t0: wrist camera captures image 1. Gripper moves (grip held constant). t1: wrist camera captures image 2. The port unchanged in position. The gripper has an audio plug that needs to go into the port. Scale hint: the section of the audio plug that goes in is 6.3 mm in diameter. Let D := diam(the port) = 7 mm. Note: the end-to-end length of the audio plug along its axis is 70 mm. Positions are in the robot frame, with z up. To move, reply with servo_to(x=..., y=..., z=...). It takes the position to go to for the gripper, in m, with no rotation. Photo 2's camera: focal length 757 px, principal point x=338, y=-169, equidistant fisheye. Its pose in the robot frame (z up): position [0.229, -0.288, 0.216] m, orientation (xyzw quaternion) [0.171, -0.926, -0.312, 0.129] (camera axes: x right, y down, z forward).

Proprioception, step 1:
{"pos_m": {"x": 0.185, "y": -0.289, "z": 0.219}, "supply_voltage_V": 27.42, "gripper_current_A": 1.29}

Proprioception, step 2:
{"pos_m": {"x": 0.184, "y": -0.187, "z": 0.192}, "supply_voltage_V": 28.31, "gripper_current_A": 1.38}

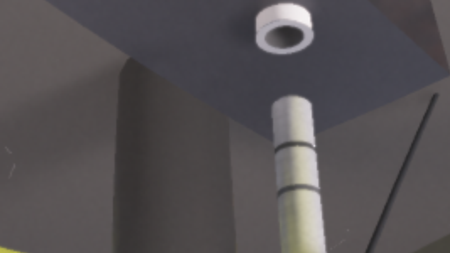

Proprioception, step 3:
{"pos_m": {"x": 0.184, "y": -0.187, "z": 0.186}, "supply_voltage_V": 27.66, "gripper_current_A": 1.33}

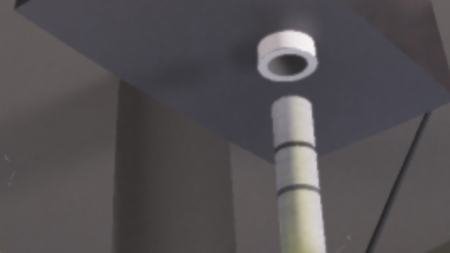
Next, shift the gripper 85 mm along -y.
servo_to(x=0.184, y=-0.272, z=0.186)
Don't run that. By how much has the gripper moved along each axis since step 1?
{"x": -0.001, "y": 0.102, "z": -0.033}
